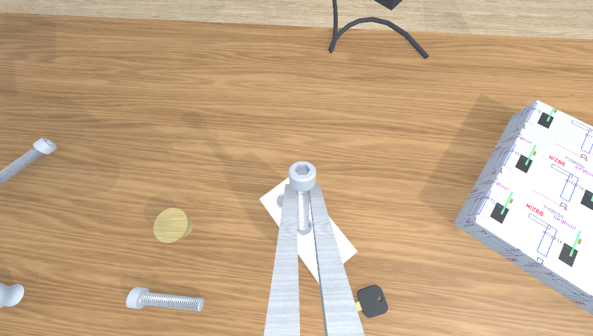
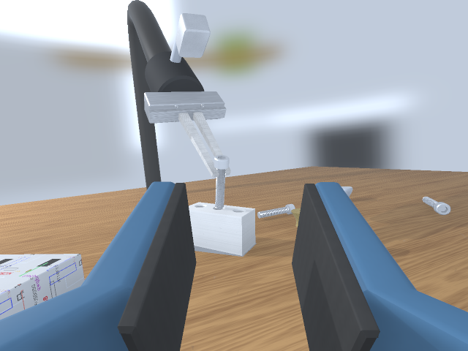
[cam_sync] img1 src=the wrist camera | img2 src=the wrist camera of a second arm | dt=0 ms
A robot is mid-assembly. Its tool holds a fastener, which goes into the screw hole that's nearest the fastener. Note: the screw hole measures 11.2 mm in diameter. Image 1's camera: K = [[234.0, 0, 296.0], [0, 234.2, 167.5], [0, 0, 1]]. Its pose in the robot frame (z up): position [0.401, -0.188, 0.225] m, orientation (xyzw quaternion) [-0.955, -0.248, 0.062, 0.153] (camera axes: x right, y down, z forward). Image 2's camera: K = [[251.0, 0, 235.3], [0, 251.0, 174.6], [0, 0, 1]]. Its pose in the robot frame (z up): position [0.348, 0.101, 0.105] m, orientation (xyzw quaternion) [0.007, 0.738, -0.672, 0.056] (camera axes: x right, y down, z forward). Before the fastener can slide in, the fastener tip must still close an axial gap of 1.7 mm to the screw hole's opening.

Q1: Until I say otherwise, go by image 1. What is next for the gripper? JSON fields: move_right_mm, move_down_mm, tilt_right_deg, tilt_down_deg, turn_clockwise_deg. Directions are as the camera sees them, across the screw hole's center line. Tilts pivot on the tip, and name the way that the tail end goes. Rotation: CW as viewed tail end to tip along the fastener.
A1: {"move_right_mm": 0.3, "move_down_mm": 0.5, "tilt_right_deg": -4, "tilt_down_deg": 20, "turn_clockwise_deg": 0}
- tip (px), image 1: [302, 224]
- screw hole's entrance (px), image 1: [302, 225]
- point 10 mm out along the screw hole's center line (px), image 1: [301, 223]
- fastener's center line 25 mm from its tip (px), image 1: [302, 205]
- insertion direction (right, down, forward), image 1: [0.09, 0.39, 0.92]
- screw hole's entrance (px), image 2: [219, 208]
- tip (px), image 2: [219, 206]
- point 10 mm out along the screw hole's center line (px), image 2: [218, 199]
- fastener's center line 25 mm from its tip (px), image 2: [220, 187]
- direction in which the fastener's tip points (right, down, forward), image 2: [-0.07, 0.89, 0.46]
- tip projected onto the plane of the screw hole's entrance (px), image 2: [219, 208]
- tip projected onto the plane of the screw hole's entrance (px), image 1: [302, 224]

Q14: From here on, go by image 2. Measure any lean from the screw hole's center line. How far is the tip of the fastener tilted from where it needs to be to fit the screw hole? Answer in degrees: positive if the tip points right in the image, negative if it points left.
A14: -3°
